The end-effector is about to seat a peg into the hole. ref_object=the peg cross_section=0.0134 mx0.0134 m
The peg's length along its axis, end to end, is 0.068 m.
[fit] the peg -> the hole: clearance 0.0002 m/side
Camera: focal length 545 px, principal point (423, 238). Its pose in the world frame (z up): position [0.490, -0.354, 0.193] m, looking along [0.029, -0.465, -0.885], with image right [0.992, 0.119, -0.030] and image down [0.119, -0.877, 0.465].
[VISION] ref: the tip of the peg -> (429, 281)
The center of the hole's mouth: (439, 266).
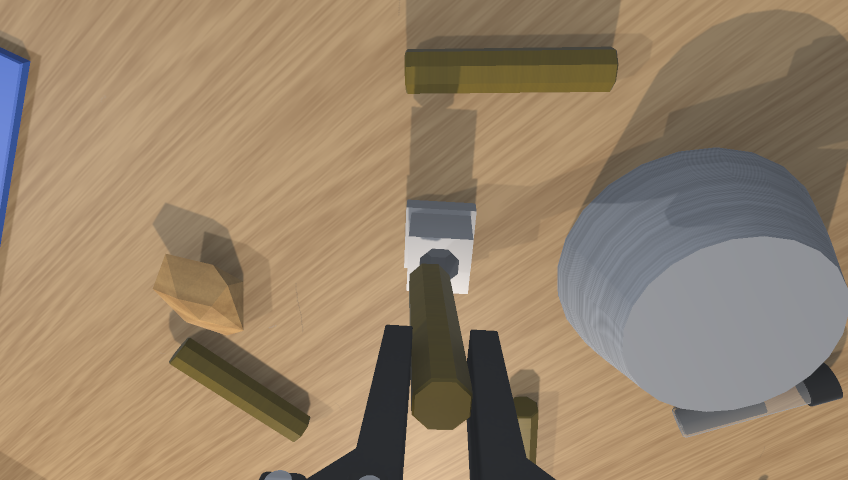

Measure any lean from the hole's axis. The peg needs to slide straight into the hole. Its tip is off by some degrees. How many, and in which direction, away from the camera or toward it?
9 degrees, away from the camera.
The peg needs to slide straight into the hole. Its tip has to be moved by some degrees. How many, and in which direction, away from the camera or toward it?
9 degrees, toward the camera.
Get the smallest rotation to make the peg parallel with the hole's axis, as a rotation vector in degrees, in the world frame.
[9, -3, 0]
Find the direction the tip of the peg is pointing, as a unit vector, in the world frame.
[-0.04, -0.16, -0.99]
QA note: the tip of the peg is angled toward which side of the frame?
Left
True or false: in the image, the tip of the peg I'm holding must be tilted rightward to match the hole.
True
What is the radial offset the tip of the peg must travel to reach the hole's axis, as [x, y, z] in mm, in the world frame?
[3.3, 0.3, 0.0]
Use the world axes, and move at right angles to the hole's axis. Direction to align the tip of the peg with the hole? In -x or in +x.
+x
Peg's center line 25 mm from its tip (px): (432, 315)
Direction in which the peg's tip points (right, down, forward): [-0.03, -0.33, 0.94]
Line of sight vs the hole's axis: 31 deg
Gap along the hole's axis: 11 mm
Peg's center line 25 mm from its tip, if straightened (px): (427, 326)
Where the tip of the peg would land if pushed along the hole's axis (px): (429, 265)
